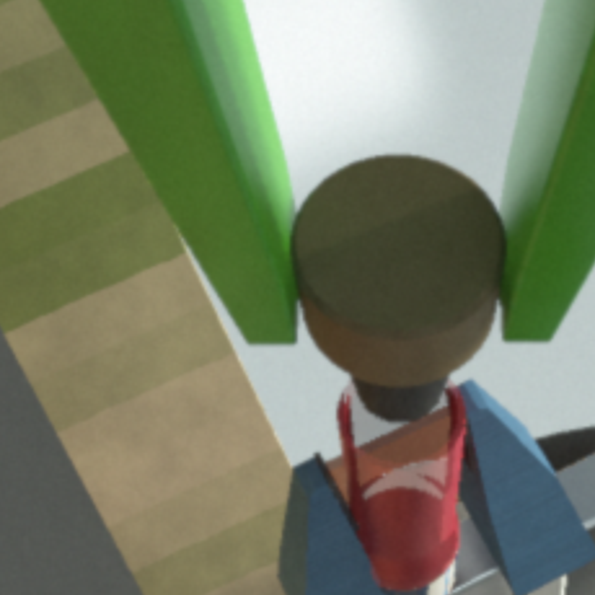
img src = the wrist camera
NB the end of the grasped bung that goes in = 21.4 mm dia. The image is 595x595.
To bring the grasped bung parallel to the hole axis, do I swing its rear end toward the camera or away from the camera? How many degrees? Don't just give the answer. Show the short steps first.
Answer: If it were straight, the grasped bung would be seen about 34° from end-on
It's seen about 26° from end-on
Its rear end leans 34 - 26 = 8° toward the camera, so its leading end points away from the camera
Final answer: 8° away

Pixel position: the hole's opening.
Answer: (401, 412)

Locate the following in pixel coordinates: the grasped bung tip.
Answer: (399, 382)

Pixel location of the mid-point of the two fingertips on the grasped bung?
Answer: (399, 283)

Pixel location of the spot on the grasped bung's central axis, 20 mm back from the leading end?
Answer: (399, 327)

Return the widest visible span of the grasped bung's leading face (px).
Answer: 88

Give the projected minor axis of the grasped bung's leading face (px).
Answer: 80

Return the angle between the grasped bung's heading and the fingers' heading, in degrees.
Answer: 1

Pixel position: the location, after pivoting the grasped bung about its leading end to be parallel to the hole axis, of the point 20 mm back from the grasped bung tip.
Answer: (398, 314)

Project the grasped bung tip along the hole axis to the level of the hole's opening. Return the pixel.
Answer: (400, 407)
